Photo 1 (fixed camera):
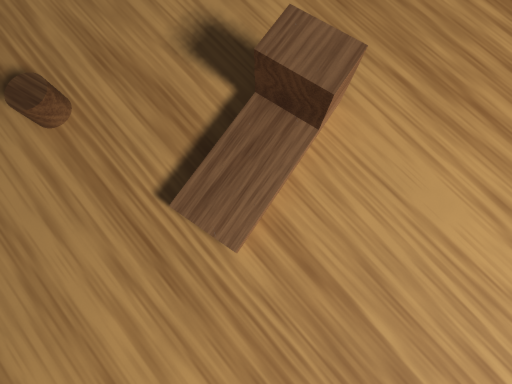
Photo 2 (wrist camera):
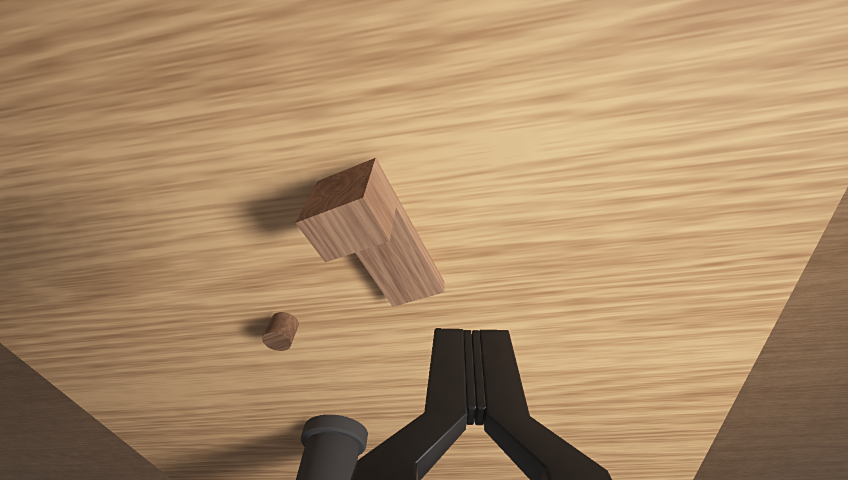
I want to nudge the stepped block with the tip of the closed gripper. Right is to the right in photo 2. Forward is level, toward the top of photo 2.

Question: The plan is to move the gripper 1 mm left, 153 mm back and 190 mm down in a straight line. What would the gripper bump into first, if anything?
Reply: The stepped block
